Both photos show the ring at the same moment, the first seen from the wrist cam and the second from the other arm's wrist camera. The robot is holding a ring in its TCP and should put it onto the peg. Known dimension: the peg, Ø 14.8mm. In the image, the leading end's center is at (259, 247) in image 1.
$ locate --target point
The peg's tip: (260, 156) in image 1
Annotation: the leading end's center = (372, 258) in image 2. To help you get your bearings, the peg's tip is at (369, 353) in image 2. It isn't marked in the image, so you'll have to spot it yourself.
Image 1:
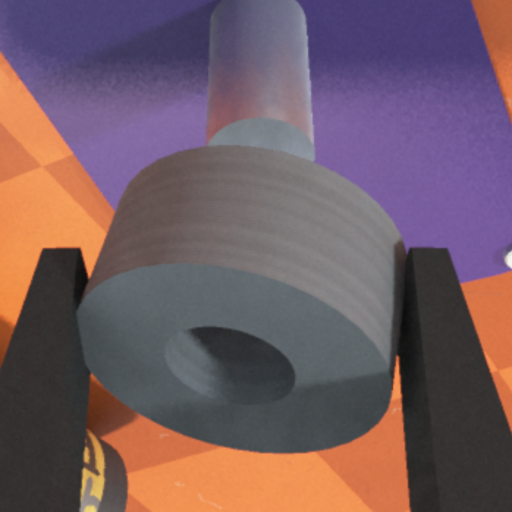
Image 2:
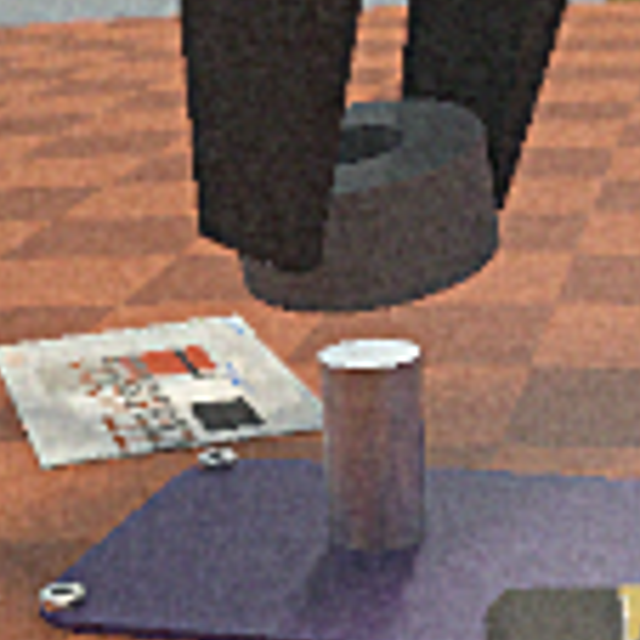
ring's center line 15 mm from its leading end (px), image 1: (234, 347)
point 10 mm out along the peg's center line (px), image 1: (260, 213)
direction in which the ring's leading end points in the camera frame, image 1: [0.21, -0.66, 0.72]
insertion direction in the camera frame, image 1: [0.00, -0.67, 0.75]
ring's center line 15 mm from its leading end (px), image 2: (353, 162)
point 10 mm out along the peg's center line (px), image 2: (366, 287)
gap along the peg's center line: 14.4 mm
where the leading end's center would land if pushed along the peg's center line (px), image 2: (377, 354)
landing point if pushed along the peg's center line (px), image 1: (258, 164)
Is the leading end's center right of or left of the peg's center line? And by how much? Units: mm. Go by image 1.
left, 0.2 mm
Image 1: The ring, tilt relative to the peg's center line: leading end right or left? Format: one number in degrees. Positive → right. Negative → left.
+12
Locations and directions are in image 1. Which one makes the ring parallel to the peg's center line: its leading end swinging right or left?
left
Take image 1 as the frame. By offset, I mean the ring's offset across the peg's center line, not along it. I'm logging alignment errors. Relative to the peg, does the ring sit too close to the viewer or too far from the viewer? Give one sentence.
It sits too far from the viewer.
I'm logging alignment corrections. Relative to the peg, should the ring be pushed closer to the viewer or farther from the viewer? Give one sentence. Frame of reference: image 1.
It should be pushed closer to the viewer.
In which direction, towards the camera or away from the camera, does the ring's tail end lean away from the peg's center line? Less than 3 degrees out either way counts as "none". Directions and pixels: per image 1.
none
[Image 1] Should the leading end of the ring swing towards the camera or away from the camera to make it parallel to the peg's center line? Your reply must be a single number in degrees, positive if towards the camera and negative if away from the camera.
-1
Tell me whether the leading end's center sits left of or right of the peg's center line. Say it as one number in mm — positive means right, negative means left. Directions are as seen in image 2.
+1.1
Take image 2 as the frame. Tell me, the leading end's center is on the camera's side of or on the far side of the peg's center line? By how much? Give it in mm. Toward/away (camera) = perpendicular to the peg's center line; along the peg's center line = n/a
camera's side, 1.1 mm
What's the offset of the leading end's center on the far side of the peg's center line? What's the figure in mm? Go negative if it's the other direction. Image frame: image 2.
-1.1
